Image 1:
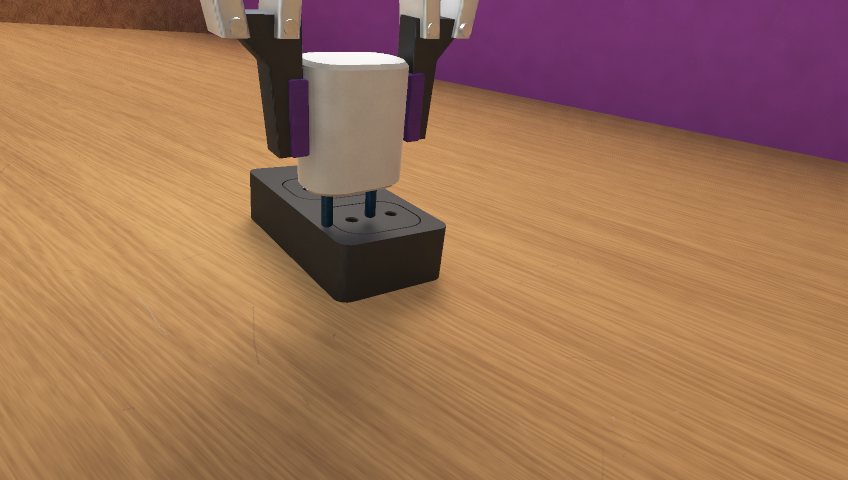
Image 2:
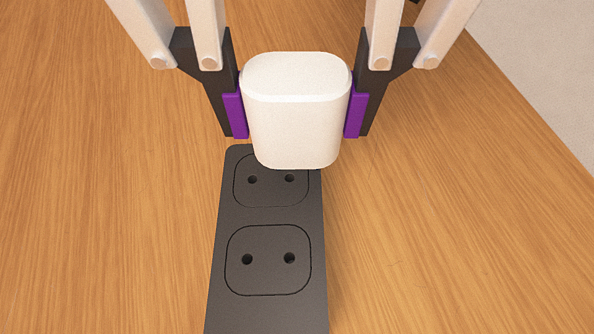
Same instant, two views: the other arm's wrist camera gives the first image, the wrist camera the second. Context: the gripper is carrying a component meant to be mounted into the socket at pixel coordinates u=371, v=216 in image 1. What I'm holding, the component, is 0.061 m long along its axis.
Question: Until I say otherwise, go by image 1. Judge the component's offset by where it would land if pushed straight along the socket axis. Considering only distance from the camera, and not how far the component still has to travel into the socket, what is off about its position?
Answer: It is too close to the camera
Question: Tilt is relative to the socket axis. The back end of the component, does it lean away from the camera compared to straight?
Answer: No
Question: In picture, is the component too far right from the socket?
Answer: No
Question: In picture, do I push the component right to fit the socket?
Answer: Yes
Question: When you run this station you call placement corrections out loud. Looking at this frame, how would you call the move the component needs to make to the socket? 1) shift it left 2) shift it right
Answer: 2
